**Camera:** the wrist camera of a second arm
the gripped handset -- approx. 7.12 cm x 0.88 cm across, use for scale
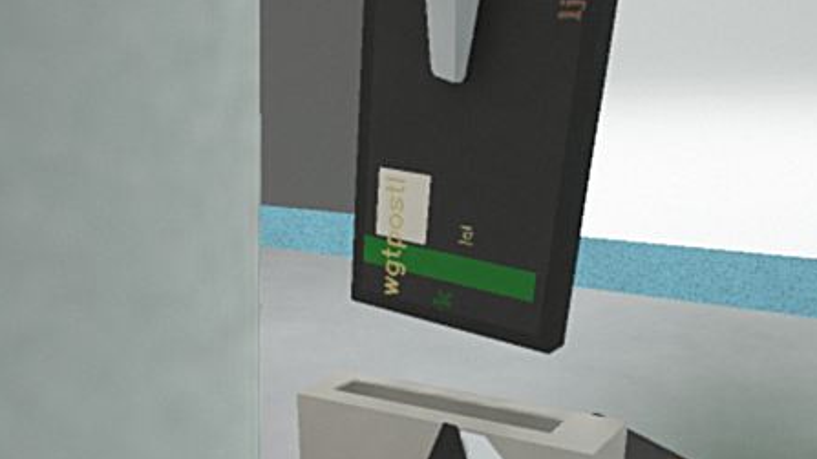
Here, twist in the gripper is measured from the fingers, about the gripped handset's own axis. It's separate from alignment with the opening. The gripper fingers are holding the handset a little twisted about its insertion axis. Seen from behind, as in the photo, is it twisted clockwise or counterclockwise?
Counterclockwise
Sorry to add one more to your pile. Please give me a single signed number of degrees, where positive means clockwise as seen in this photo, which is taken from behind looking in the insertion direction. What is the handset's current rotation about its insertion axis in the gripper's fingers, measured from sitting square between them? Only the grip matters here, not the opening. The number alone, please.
-21
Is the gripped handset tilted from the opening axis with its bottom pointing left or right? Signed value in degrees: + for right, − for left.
-4
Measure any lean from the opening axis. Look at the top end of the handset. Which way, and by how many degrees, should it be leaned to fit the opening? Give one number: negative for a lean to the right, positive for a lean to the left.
+4°
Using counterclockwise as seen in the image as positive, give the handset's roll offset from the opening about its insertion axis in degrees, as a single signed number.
-4
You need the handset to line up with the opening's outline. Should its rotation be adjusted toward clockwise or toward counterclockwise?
It should be adjusted toward counterclockwise.
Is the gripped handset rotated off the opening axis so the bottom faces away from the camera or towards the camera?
away
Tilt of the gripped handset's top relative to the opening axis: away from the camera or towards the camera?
towards
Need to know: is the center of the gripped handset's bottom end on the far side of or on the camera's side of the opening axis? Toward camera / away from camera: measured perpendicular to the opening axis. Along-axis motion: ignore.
far side
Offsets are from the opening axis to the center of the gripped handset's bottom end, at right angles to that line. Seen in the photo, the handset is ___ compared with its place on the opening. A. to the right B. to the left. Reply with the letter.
A
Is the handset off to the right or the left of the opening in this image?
The right
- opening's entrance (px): (443, 403)
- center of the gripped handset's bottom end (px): (450, 322)
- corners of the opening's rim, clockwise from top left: (334, 389), (354, 378), (565, 418), (548, 431)
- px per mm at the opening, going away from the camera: 1.1
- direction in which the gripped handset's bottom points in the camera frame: [-0.02, 0.88, 0.47]
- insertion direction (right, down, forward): [0.04, 0.92, 0.40]
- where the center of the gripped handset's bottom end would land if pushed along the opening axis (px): (449, 396)
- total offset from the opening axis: 6.5 mm
